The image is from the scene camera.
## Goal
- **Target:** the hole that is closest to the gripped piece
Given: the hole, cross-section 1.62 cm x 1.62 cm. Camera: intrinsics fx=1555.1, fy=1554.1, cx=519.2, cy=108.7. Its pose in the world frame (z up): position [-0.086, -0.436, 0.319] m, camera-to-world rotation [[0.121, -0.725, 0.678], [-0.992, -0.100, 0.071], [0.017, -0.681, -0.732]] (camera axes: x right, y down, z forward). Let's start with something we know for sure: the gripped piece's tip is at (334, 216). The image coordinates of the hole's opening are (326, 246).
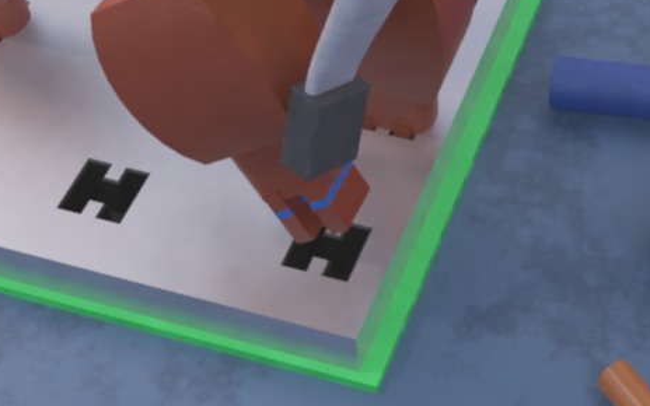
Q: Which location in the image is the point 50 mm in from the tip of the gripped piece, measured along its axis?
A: (214, 52)
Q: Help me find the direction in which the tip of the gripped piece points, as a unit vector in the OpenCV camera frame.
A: [0.49, 0.76, 0.43]
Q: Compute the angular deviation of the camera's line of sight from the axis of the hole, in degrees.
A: 38 degrees
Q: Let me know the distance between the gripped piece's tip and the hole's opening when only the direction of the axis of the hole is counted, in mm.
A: 15 mm
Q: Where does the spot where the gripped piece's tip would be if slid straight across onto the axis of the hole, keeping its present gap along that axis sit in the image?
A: (322, 208)
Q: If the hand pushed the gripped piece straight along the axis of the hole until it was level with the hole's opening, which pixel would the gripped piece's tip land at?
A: (339, 254)
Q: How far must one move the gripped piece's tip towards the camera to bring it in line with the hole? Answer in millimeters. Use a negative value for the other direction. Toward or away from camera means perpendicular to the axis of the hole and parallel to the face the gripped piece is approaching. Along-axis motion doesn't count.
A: -3
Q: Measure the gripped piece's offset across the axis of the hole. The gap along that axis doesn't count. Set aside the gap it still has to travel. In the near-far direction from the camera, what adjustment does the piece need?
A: Move it farther from the camera.
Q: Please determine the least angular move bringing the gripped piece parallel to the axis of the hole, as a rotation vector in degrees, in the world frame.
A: [32, -12, 0]
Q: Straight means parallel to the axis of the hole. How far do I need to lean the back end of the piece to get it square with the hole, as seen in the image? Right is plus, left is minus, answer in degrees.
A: 27°
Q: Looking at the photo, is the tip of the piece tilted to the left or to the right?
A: To the right.
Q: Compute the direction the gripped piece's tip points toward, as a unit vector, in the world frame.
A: [-0.20, -0.53, -0.82]
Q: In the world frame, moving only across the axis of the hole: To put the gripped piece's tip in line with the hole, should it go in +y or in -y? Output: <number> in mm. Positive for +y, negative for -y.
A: 3
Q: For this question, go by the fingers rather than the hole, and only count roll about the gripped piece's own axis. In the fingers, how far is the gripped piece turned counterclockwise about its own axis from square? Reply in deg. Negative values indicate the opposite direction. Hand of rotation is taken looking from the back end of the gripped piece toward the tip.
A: 29
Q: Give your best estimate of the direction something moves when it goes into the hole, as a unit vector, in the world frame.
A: [0.00, 0.00, -1.00]
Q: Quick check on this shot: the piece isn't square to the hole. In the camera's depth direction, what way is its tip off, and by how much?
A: Toward the camera, 23°
